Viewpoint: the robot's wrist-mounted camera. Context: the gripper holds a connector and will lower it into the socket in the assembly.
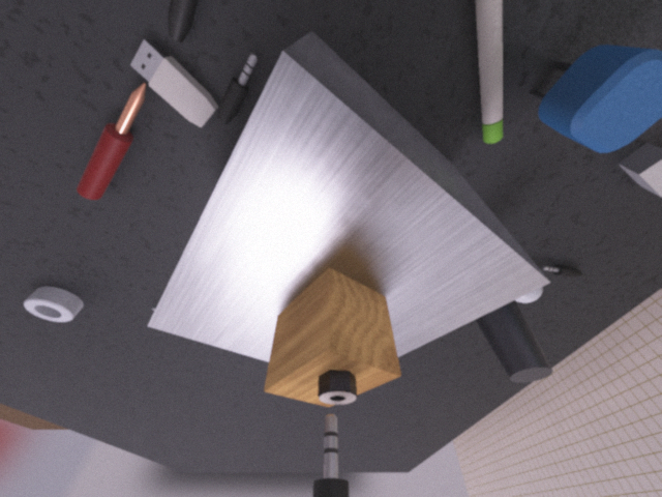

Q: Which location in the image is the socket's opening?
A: (337, 398)

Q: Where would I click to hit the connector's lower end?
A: (331, 415)

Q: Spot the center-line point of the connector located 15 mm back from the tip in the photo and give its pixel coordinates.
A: (331, 487)

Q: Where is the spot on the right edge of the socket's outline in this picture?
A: (345, 398)

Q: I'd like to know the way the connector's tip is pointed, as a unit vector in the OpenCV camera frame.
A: [0.00, -0.61, 0.79]

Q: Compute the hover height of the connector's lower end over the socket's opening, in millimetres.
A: 1.2 mm

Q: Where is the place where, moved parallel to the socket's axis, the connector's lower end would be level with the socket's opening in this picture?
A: (331, 410)

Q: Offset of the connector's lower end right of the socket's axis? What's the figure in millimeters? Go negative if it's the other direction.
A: -1.8

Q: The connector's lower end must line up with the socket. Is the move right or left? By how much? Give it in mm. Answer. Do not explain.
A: Right, 1.8 mm

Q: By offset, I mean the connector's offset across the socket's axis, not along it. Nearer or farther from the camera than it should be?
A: farther

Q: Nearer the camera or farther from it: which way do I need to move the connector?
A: Nearer the camera.

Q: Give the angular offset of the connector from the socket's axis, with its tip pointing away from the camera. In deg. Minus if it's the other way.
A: 4

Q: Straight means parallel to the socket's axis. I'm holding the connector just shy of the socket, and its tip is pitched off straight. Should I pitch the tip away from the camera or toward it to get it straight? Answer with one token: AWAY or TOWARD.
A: TOWARD

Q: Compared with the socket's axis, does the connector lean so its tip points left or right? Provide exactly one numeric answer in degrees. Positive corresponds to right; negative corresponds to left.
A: 0
